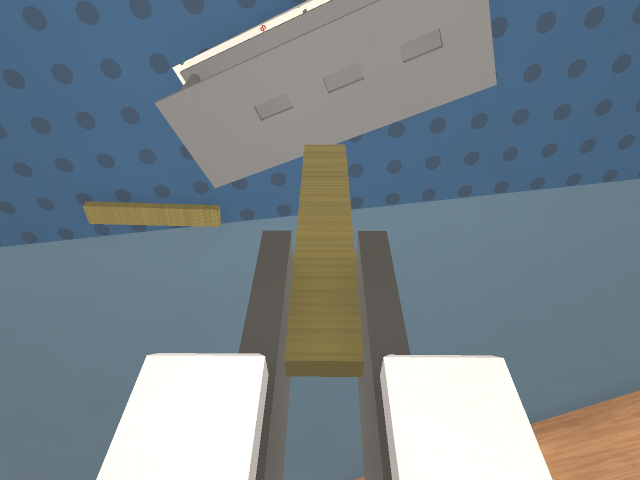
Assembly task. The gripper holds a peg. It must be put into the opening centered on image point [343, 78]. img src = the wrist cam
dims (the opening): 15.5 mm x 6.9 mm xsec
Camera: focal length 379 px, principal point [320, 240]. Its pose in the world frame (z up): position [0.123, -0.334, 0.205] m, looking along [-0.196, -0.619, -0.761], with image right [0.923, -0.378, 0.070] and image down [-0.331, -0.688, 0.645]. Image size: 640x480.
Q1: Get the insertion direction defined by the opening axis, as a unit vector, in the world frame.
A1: [0.08, 0.00, -1.00]

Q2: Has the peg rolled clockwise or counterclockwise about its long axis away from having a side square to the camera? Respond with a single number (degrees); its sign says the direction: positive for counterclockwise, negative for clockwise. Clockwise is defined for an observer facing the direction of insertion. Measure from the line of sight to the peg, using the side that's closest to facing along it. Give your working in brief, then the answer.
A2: Across its leading end, its midline runs from [304, 151] to [345, 151]
Square to the camera, that would run from [304, 151] to [345, 151]
So it's rolled about 0°
=> 0

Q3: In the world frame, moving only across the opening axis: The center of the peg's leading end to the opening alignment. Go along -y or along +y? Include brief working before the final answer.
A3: Move right ≈ 8.5 mm, along [0.95, -0.29, 0.07]
Move farther from the camera ≈ -9.0 mm, along [-0.29, -0.96, -0.02]
y: 8.5 × -0.29 + -9.0 × -0.96 = 6.2 mm
=> +y

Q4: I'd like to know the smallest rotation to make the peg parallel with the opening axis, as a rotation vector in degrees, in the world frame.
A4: [1, 0, 0]

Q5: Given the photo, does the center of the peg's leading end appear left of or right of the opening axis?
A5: Left

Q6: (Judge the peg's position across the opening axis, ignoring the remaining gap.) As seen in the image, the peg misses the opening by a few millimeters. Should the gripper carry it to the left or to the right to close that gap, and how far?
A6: To the right, 8.5 mm

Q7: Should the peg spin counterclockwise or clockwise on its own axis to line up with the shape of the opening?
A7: Counterclockwise

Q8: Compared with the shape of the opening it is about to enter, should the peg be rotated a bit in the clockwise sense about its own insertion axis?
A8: No

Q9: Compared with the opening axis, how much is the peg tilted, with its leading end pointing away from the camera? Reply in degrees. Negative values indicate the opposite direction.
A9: +1

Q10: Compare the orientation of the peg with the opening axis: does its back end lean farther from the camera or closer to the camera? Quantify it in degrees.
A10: 1° closer

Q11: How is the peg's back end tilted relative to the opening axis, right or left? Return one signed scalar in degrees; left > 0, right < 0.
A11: 0

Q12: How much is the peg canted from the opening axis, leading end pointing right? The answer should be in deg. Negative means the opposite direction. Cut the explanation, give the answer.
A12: 0

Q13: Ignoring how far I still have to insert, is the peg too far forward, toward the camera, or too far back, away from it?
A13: It's too far back.

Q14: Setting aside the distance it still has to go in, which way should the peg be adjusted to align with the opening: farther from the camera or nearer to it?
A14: Nearer

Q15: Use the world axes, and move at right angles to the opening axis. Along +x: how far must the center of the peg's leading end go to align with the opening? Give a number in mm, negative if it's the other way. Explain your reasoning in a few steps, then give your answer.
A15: Move right ≈ 8.5 mm, along [0.95, -0.29, 0.07]
Move farther from the camera ≈ -9.0 mm, along [-0.29, -0.96, -0.02]
x: 8.5 × 0.95 + -9.0 × -0.29 = 10.7 mm
=> +10.7

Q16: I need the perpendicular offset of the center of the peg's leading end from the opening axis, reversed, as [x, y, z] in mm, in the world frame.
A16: [10.8, 6.1, 0.8]
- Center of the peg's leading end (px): [324, 151]
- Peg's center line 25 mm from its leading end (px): [324, 192]
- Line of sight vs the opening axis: 19°
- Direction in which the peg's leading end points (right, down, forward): [0.01, -0.65, 0.76]
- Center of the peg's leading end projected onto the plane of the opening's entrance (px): [324, 102]
